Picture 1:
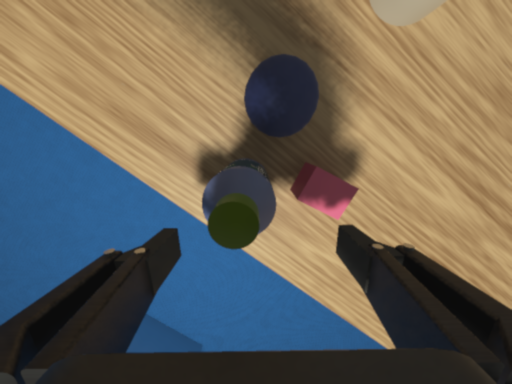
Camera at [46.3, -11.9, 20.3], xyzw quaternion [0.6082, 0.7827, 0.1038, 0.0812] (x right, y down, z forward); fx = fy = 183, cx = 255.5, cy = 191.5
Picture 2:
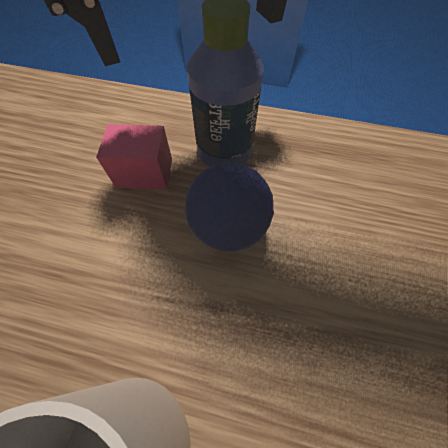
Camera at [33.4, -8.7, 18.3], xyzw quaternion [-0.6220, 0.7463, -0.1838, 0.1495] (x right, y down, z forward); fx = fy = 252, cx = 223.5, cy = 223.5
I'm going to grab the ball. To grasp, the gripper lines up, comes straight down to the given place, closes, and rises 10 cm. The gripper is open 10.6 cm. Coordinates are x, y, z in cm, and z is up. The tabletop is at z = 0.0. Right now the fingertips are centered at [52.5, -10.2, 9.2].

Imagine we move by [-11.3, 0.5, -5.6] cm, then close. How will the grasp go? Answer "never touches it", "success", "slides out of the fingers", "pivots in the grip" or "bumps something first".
success

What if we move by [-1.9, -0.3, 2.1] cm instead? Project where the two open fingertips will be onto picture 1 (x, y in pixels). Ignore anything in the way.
[162, 232] and [360, 228]

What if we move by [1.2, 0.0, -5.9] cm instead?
[201, 221] and [307, 219]

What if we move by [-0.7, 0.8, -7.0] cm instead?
[215, 202] and [317, 200]

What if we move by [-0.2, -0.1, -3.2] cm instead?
[194, 220] and [320, 218]

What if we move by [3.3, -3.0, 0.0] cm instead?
[131, 273] and [280, 270]

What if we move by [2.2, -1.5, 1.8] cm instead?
[137, 283] and [312, 280]

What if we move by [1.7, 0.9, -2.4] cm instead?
[199, 247] and [327, 245]
